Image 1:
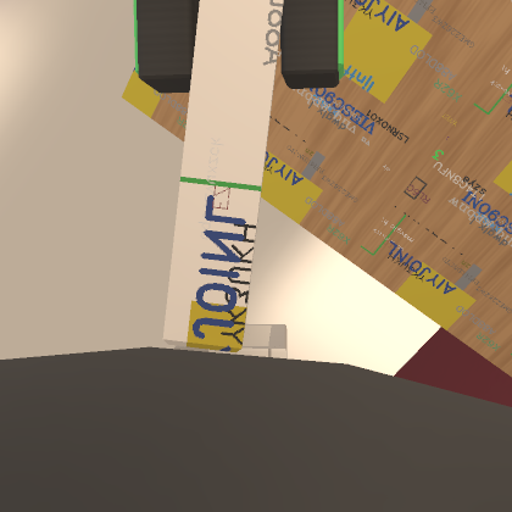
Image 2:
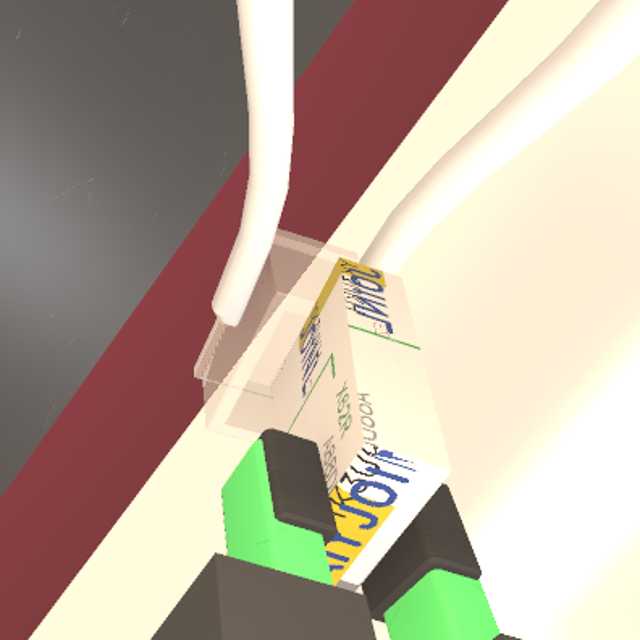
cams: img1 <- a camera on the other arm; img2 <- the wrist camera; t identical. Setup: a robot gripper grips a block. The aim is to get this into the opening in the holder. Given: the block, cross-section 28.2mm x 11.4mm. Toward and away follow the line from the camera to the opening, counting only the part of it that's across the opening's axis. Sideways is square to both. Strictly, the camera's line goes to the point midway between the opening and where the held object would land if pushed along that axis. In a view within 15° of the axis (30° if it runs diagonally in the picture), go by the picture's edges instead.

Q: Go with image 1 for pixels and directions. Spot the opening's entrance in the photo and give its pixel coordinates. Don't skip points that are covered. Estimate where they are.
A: (235, 334)

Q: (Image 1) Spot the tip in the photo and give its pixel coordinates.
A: (207, 336)

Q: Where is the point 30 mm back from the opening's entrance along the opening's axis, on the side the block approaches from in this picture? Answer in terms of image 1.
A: (235, 161)

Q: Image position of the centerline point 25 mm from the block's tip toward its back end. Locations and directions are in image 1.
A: (225, 178)

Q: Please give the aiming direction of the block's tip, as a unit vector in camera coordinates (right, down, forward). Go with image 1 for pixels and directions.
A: [-0.12, 0.99, 0.11]

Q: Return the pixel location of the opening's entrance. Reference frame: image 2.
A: (281, 378)

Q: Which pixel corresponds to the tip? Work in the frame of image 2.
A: (332, 332)

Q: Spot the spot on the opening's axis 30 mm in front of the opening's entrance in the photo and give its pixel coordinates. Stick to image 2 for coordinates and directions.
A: (300, 486)

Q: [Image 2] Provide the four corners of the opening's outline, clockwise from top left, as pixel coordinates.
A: (285, 310), (345, 327), (277, 438), (224, 424)

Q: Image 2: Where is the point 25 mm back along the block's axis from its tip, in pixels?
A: (341, 412)

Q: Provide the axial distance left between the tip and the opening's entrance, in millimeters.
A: 1.5

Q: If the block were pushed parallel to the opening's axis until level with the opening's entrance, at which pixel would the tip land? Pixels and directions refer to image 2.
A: (331, 327)

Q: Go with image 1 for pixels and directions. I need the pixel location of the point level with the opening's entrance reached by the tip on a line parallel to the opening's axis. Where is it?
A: (207, 345)

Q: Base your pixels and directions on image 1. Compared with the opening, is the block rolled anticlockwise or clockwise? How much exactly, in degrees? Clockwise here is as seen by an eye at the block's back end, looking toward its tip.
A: 2° anticlockwise

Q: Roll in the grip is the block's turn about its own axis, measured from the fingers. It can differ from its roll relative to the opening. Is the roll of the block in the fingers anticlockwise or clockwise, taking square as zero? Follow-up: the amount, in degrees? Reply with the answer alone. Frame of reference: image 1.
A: 6° anticlockwise

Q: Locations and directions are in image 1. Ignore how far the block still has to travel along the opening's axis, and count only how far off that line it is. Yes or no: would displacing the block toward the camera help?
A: No

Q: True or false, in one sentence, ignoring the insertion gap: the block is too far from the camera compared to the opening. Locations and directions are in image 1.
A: False, it is not too far from the camera.

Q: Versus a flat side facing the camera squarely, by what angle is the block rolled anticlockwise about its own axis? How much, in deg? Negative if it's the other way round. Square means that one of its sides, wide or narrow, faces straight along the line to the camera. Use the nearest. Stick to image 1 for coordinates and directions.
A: -3

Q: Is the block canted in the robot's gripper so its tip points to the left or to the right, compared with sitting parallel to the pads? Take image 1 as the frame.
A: left

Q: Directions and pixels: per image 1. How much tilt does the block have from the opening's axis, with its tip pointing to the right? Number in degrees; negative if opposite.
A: -7

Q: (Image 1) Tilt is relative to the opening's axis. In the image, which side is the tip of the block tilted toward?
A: Left

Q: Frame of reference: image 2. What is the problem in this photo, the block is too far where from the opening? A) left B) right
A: B

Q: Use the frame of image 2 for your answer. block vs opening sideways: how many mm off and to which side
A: 11.1 mm, right

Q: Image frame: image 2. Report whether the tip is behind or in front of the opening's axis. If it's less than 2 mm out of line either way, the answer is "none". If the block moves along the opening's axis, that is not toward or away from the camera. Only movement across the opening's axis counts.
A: in front

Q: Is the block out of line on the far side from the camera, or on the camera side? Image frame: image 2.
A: On the camera side, 8.8 mm.

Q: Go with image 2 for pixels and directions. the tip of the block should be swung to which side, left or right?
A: left

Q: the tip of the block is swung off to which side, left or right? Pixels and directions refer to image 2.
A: right
